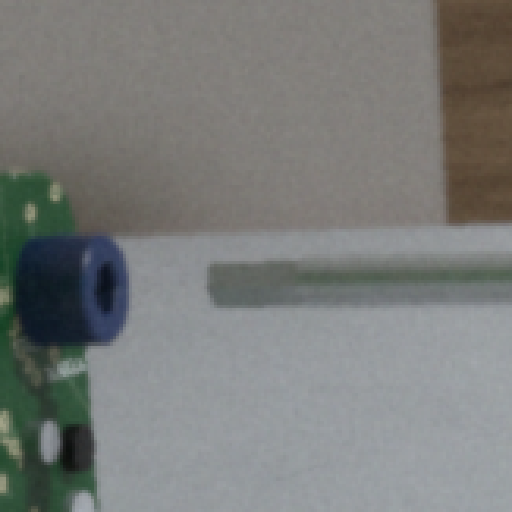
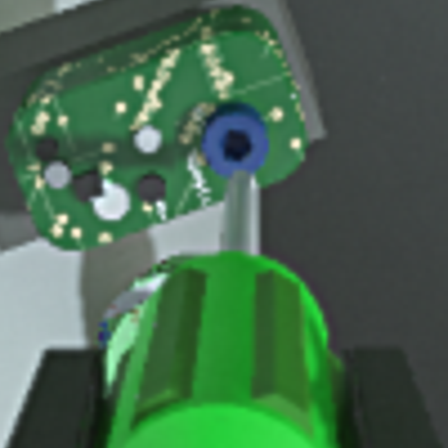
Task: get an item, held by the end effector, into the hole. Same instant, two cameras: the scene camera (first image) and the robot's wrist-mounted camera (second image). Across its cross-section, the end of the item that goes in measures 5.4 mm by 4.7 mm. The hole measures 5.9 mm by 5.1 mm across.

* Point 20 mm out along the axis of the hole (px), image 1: [294, 284]
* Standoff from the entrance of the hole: 1.0 cm
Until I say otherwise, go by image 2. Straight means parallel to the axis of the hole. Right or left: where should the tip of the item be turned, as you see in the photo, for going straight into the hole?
left
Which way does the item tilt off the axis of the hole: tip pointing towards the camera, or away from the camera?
Away
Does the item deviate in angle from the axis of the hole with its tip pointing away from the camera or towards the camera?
Away
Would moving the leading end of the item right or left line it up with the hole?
Left
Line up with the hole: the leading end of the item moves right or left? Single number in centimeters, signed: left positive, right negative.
0.1
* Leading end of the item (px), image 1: [216, 283]
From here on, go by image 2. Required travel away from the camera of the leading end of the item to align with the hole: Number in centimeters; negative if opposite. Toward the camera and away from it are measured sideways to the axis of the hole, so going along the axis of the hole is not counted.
-0.3
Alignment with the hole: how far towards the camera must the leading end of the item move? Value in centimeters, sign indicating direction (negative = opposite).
0.3
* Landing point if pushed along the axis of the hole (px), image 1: [120, 285]
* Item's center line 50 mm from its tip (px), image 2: [235, 283]
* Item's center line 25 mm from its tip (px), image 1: [444, 279]
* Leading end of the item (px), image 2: [242, 184]
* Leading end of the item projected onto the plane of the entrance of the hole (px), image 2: [241, 163]
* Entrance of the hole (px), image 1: [108, 289]
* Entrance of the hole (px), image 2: [235, 146]
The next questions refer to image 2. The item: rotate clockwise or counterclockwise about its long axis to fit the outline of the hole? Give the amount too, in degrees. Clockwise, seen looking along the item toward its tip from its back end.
Can't tell exactly from this view: probably between 28 degrees clockwise and 3 degrees counterclockwise. I'd look again from closer, or from another side.
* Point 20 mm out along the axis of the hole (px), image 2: [236, 187]
